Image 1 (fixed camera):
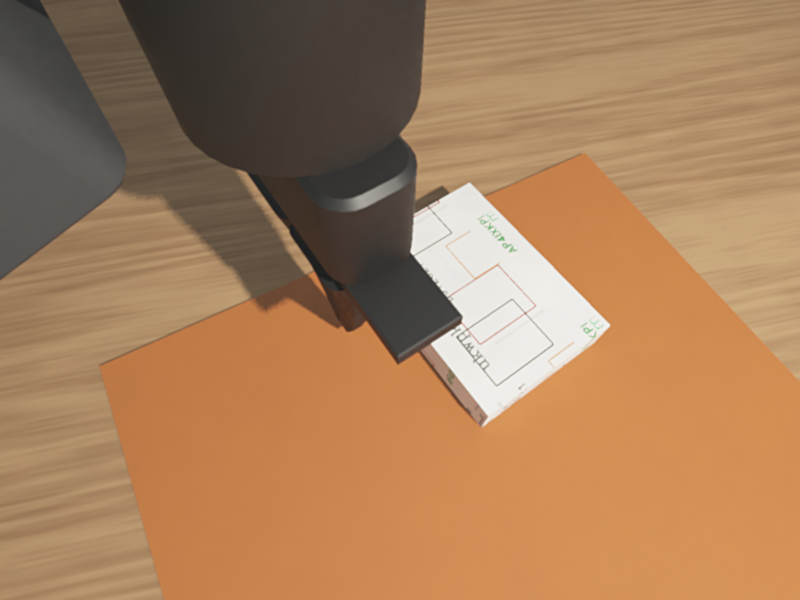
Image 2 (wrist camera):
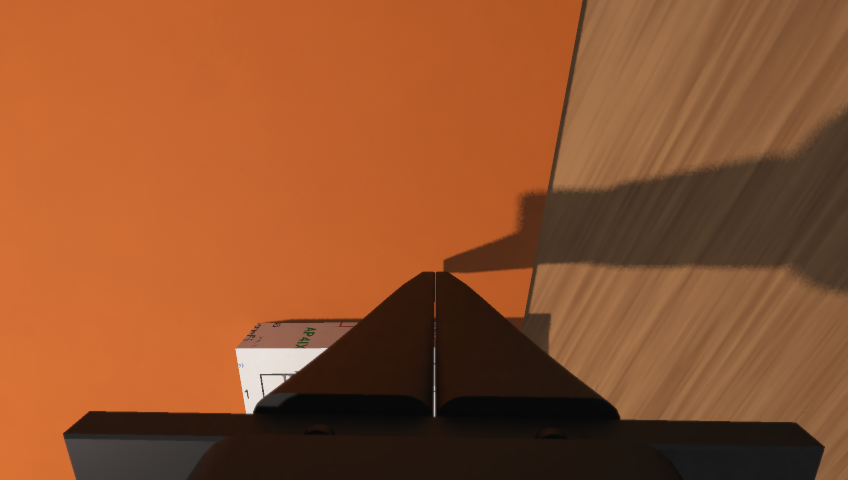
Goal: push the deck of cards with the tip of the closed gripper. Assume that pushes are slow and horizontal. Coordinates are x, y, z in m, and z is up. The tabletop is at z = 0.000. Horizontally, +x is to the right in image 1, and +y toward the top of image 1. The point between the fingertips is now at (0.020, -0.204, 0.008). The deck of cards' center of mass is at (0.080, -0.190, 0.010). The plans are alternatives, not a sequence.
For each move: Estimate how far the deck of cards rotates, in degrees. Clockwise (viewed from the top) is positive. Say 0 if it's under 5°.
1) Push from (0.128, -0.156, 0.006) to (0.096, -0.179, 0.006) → 0
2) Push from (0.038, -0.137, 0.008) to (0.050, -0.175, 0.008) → -13
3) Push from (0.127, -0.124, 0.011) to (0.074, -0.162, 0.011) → -17
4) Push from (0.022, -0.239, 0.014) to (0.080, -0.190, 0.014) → 0
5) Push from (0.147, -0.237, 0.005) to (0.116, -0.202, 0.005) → -11
